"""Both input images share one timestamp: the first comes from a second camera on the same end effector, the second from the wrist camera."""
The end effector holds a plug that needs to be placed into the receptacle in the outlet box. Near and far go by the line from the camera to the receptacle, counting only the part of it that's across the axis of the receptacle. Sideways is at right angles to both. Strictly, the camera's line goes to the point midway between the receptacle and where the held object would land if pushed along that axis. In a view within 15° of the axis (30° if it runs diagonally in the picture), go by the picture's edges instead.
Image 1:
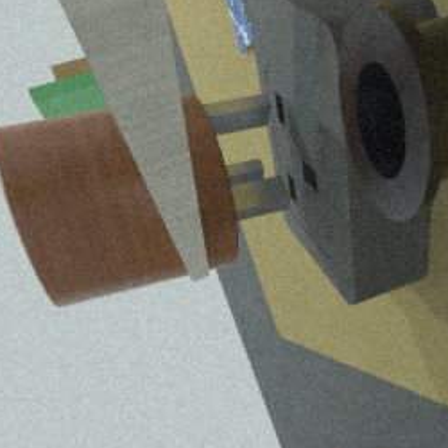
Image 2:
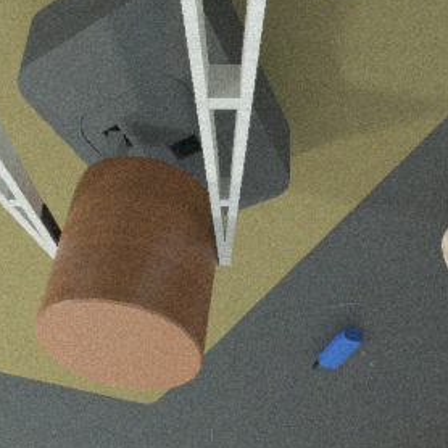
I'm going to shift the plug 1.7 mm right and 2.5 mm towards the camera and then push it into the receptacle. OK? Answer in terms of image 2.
No. Swing the plug's rear end 4° right and 4° away from the camera, pivoting on its leading end. Roll it 26° counterclockwise, as seen from its rear end. Then make that move, and slide it straight in.
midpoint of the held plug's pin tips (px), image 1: x=276, y=169
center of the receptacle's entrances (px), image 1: x=299, y=165
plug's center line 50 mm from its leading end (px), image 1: x=89, y=210
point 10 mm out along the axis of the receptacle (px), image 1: x=264, y=176
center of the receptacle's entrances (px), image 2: x=166, y=156
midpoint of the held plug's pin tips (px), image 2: x=158, y=176
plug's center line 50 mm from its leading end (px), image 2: x=131, y=305
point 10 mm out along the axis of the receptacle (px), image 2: x=163, y=181
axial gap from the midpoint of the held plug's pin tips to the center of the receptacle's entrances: 5.7 mm
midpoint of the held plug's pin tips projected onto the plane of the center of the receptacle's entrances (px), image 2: x=160, y=161
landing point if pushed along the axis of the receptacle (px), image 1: x=295, y=163

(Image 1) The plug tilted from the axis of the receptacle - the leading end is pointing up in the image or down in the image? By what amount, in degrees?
down, 5°
